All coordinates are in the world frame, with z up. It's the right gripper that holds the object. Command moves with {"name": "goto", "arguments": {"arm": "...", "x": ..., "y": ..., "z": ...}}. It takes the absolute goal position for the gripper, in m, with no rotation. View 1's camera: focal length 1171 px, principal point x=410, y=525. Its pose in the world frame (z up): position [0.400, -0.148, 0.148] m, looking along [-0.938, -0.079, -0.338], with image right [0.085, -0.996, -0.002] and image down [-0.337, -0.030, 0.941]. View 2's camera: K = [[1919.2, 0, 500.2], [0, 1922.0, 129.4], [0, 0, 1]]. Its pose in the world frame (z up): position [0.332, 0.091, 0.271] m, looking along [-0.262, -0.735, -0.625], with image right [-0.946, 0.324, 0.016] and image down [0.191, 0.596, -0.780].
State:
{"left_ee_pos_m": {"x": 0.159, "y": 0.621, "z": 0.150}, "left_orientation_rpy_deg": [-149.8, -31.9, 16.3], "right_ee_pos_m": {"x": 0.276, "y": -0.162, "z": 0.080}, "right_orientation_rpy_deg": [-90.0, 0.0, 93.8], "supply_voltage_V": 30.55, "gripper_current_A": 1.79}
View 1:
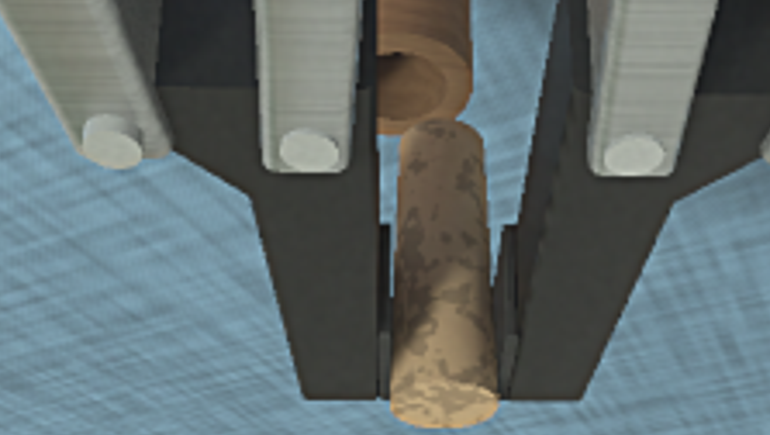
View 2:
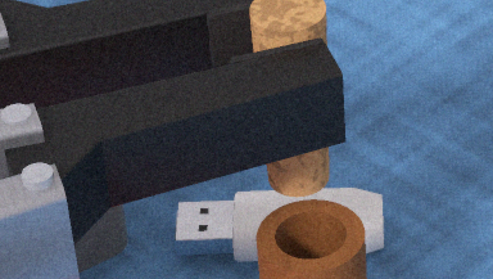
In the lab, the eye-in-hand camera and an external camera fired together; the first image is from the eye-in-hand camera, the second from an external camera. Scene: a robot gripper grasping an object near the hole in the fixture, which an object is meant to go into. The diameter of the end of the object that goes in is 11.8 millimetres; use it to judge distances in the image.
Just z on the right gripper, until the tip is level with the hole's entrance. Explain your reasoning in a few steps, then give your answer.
Now at {"x": 0.276, "y": -0.162, "z": 0.080}
Move by {"x": 0.000, "y": 0.000, "z": -0.009}
x: 0.276 + 0.000 = 0.276
y: -0.162 + 0.000 = -0.162
z: 0.080 - 0.009 = 0.071
Answer: {"name": "goto", "arguments": {"arm": "right", "x": 0.276, "y": -0.162, "z": 0.071}}
